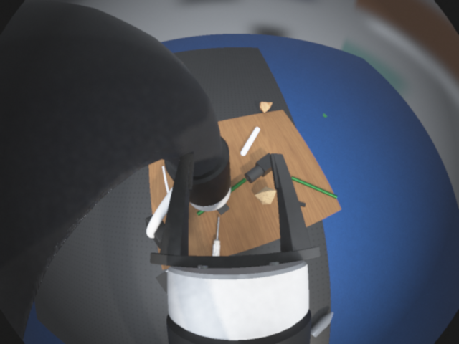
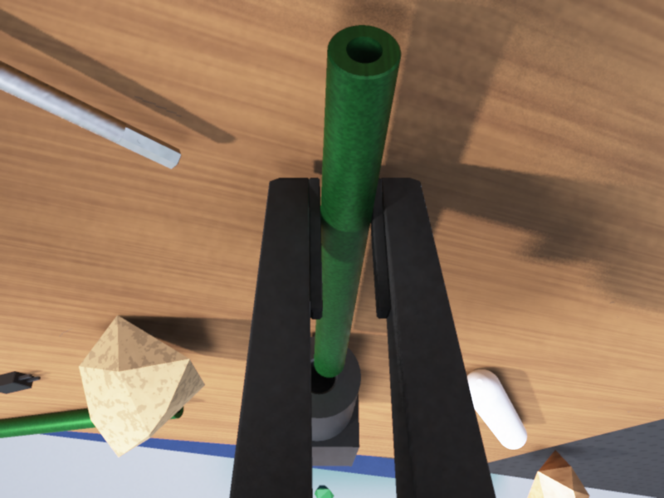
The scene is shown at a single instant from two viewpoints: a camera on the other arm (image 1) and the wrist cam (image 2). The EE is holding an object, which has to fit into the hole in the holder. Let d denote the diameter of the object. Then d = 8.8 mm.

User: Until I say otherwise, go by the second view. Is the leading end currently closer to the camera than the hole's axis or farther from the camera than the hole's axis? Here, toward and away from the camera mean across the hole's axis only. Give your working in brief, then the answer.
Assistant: The second view: leading end at (329, 362), hole at (319, 375)
The first view: leading end at (245, 179), hole at (248, 178)
Let g be the gap along the axis, d the offset away from the second view's camera, and s the offset to the right in the second view
s ≈ 2.6 mm
In the second view it looks 4.0 mm out along the axis: 0.28 g + 0.96 d - 0.02 s = 4.0
In the first view it looks 6.2 mm out along the axis: 0.94 g + 0.34 d + 0.08 s = 6.2
Solving: g = 5.4 mm, d = 2.6 mm
=> farther
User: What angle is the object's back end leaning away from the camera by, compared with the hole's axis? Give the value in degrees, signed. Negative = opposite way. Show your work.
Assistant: Leading end at (329, 362)
50 mm back along its center line: (337, 291)
If it were straight, that would be at (337, 291)
The difference has a component of 0.0 px closer to the camera
At about 4.21 px/mm, that's 0.0 / 4.21 = 0.0 mm
Its back end leans asin(0.0 / 50) = 0° that way
=> 0
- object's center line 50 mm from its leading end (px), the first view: (226, 193)
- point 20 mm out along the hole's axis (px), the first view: (240, 184)
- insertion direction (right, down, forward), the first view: [0.79, -0.55, 0.29]
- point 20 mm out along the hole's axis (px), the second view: (320, 354)
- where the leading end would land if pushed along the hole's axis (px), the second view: (328, 368)
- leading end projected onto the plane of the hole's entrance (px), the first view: (247, 178)
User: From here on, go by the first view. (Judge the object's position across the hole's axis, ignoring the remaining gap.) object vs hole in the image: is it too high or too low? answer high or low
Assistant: high
